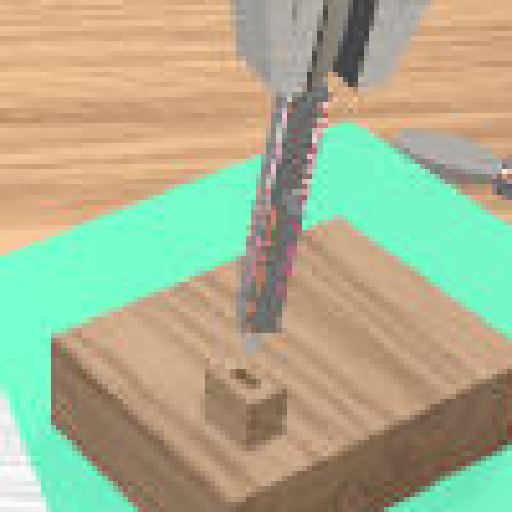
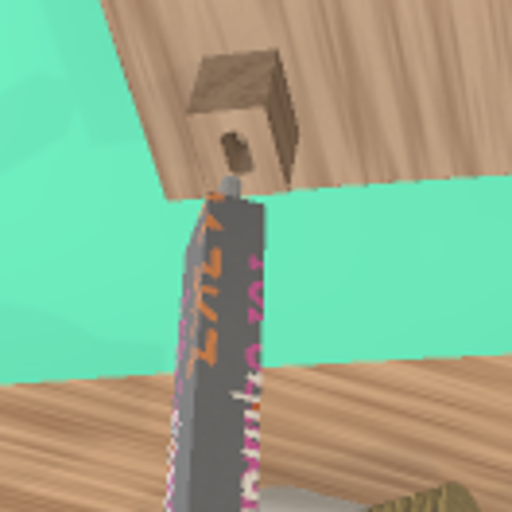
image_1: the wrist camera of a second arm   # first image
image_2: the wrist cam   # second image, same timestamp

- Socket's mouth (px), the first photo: (246, 377)
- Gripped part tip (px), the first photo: (249, 346)
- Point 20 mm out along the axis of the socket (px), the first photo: (258, 270)
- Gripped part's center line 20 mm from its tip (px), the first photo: (273, 231)
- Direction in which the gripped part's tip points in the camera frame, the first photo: [-0.08, 0.80, 0.60]
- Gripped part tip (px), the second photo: (226, 193)
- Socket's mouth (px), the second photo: (237, 154)
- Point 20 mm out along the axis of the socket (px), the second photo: (202, 301)
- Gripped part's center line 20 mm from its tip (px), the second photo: (218, 347)
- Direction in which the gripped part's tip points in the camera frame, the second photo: [-0.01, -0.78, 0.62]
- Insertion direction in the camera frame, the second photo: [0.11, -0.79, 0.60]
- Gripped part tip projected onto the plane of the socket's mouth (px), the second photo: (236, 152)
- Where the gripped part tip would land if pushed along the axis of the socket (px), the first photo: (245, 377)

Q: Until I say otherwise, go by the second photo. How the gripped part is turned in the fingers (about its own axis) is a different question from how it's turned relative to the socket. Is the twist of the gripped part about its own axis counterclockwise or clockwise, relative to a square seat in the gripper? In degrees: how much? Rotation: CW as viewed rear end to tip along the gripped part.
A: Clockwise, 14°

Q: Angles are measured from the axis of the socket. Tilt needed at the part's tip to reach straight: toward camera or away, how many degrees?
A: Toward, 3°

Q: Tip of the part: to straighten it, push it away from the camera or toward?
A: Toward

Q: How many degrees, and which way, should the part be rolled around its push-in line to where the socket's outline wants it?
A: 30° counterclockwise.

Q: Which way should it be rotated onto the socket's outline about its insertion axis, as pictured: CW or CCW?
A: CCW

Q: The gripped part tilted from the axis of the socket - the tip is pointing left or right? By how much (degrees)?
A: Left, 6°
